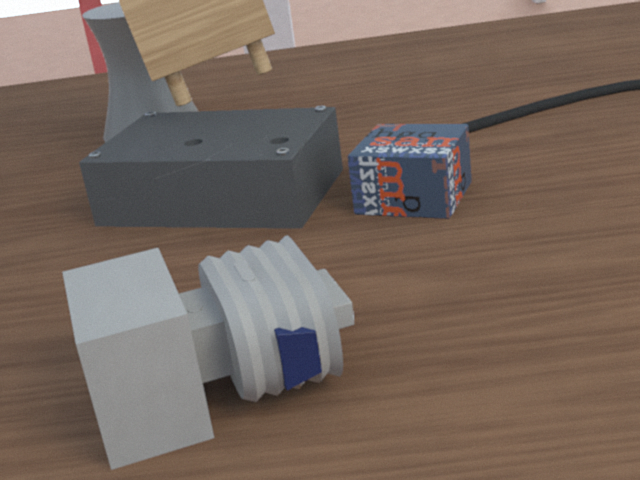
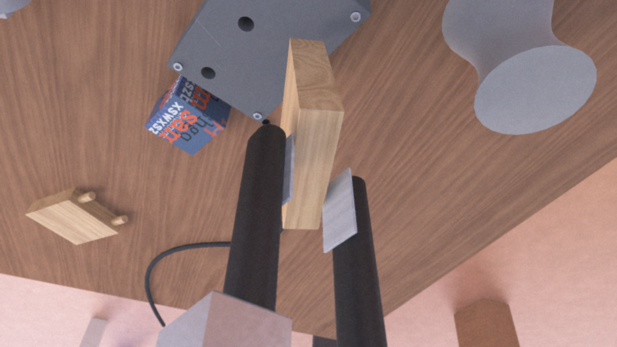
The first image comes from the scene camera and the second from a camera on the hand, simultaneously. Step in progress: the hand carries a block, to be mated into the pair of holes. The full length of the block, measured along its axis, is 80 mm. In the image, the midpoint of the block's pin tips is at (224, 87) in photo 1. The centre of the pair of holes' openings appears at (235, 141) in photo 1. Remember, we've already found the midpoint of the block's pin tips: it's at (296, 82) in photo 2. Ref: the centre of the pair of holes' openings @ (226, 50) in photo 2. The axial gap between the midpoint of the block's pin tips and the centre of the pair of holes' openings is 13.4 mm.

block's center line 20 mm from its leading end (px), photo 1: (209, 47)
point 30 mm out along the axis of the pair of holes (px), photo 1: (223, 75)
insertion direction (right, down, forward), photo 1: [0.12, 0.90, 0.42]
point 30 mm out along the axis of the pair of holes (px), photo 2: (214, 83)
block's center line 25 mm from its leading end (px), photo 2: (300, 105)
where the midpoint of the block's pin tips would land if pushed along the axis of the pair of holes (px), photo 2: (298, 67)
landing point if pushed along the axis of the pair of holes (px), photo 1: (229, 114)
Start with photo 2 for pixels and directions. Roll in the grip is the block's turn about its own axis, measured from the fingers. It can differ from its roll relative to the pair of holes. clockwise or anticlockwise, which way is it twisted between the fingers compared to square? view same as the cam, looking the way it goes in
anticlockwise
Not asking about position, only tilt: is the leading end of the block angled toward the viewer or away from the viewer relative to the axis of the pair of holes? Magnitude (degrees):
away, 12°
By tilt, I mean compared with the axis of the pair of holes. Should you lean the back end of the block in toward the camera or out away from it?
away
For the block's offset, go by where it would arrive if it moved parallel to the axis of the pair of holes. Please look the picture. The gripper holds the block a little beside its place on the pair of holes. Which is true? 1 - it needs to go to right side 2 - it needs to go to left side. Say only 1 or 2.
2
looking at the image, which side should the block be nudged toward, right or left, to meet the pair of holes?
left
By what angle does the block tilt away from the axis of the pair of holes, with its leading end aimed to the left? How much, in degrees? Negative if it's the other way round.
6
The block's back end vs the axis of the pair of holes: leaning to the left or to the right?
right
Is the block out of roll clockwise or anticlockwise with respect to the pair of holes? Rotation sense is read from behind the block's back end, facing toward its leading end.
anticlockwise
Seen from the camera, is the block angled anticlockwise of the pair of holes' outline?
Yes
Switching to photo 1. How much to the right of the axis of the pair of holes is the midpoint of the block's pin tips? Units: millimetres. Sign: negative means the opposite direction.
-0.6
